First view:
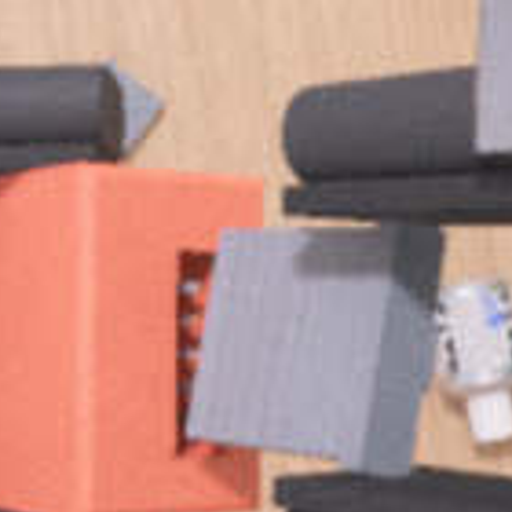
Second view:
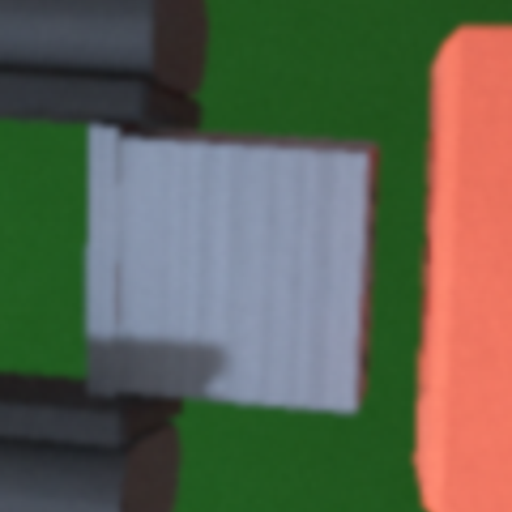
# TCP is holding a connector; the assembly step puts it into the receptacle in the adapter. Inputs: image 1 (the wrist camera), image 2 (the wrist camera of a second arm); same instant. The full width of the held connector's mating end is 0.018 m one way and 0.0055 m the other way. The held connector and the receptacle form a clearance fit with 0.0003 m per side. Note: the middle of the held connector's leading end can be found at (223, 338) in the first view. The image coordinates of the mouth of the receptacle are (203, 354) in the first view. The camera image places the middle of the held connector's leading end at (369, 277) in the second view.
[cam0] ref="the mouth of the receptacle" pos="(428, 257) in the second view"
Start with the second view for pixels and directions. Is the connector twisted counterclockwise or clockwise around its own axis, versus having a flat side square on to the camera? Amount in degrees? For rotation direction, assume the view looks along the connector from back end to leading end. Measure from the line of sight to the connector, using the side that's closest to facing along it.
Clockwise, 13°

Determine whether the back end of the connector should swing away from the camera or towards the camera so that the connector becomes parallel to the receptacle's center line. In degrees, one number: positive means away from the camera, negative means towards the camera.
-6

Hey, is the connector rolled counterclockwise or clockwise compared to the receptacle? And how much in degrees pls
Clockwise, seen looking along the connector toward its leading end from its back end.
Clockwise, 11°

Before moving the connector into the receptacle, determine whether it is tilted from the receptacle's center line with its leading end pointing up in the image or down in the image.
Down

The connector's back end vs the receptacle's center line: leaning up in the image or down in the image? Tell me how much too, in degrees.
Up, 2°

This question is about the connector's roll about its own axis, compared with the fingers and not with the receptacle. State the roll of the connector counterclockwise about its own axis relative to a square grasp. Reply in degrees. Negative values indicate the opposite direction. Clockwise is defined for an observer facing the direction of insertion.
-11
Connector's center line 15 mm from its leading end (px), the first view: (360, 346)
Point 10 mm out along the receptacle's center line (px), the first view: (277, 357)
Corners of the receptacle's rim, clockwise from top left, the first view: (176, 248), (231, 251), (229, 457), (174, 460)
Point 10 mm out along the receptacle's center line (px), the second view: (285, 251)
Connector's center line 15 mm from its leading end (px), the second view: (158, 261)
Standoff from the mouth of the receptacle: 4.1 mm
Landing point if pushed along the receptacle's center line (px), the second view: (428, 279)
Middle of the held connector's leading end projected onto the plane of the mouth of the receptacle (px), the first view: (194, 337)
